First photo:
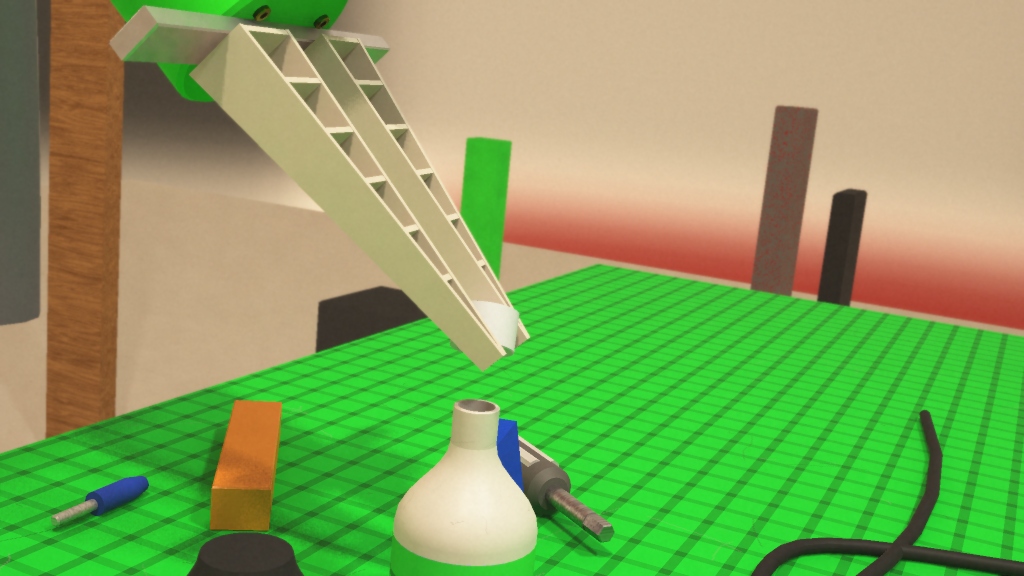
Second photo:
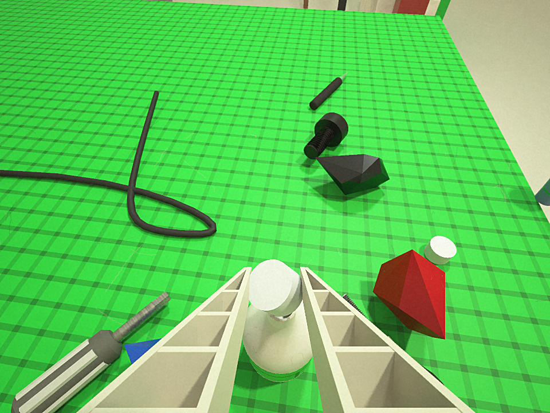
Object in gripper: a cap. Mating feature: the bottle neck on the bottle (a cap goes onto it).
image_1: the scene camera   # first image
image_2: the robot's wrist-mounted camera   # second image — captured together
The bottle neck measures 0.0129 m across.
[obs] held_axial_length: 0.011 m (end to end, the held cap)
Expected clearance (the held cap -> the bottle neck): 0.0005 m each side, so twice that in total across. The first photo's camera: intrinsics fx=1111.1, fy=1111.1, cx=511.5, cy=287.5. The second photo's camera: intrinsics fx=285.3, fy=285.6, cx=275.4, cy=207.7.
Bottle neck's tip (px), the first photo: [476, 405]
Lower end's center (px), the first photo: [481, 349]
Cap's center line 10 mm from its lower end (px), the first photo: [486, 314]
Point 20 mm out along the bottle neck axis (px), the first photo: [483, 336]
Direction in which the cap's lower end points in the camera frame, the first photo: [-0.13, 0.95, -0.28]
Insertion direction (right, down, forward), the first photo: [-0.09, 0.98, 0.19]
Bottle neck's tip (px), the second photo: [281, 305]
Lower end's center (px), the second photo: [282, 291]
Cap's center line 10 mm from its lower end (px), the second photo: [270, 285]
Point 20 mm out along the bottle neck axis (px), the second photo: [282, 287]
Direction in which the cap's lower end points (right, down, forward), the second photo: [0.45, 0.47, 0.76]
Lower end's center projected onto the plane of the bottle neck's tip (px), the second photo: [281, 306]
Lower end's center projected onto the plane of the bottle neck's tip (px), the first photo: [476, 405]

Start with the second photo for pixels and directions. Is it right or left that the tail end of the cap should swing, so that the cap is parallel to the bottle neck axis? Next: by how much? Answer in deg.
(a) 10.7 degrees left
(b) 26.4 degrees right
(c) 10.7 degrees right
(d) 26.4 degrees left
b

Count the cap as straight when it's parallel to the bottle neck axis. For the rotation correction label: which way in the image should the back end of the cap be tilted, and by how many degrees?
Right, 26.4°

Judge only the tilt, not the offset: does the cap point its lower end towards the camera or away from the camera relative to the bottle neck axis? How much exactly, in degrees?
Away, 7.7 degrees

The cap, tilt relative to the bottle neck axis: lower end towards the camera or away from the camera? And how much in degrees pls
Away, 7.7 degrees
